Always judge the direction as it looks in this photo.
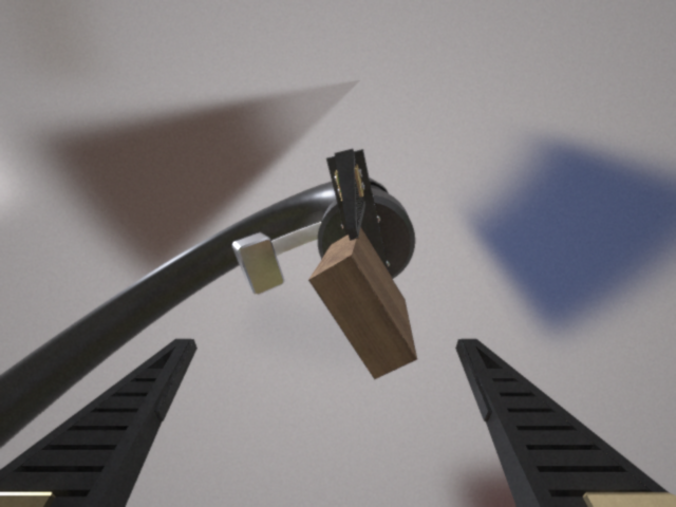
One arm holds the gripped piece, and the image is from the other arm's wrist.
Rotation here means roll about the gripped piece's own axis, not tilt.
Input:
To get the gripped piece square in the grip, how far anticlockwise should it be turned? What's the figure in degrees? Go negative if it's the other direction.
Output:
-19.6
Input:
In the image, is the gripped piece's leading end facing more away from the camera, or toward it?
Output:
Toward
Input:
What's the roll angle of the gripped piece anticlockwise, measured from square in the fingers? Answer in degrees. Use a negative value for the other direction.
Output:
19.6
